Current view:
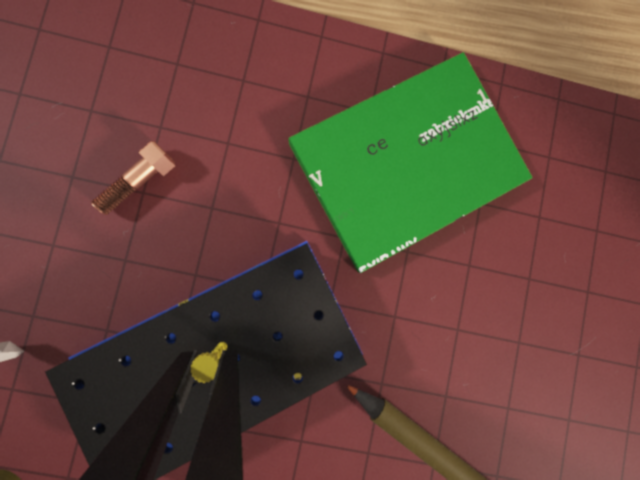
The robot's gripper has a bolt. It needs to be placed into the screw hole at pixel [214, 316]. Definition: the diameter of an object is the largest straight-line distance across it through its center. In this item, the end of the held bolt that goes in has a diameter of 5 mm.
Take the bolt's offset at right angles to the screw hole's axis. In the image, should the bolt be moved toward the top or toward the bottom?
Top
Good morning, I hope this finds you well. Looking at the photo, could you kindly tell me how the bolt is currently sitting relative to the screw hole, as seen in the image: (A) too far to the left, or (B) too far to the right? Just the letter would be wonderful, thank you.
B
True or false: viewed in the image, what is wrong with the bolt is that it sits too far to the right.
True
